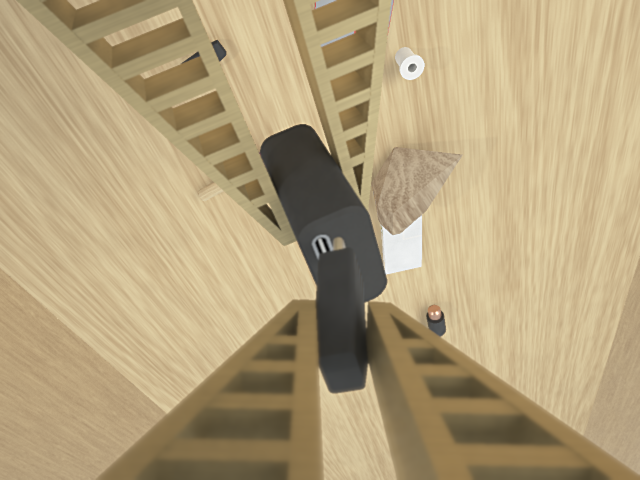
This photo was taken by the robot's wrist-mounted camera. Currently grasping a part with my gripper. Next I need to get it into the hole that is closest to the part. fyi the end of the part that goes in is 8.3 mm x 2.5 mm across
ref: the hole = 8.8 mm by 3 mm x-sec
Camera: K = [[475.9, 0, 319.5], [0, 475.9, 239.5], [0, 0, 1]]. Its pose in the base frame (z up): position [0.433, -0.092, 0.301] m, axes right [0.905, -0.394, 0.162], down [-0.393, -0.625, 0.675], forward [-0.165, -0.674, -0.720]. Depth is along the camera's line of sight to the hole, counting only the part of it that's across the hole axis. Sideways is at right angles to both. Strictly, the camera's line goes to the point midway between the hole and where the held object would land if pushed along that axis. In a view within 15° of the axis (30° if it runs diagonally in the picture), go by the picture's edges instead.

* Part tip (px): (341,251)
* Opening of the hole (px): (323,249)
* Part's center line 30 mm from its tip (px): (341,344)
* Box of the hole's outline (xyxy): [315, 237, 332, 261]
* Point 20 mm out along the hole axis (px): (351,306)
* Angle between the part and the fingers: 21°
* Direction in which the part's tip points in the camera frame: [0.04, -0.55, 0.84]
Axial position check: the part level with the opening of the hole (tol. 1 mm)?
No
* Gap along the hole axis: 6.2 mm
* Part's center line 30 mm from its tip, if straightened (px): (393,350)
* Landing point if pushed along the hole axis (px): (333,235)
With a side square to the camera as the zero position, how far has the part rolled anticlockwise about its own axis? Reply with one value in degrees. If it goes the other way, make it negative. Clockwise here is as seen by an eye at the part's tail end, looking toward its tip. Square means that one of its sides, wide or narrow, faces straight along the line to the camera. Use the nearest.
14
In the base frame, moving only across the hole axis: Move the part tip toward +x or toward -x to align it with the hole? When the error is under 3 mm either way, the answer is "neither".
-x
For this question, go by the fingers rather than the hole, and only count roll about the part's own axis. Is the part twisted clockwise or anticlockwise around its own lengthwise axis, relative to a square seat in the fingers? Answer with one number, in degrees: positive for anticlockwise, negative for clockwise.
18
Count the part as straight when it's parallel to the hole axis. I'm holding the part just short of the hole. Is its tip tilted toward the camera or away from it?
Away from the camera.
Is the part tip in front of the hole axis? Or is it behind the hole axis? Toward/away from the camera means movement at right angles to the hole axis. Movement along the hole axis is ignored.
In front
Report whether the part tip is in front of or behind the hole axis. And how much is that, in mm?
In front, 2.9 mm
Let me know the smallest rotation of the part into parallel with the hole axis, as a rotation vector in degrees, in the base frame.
[14, 15, -2]
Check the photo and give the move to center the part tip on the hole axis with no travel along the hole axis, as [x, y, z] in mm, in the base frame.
[-3.8, -2.7, 0.6]
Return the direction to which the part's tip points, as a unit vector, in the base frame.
[0.11, -0.24, -0.97]
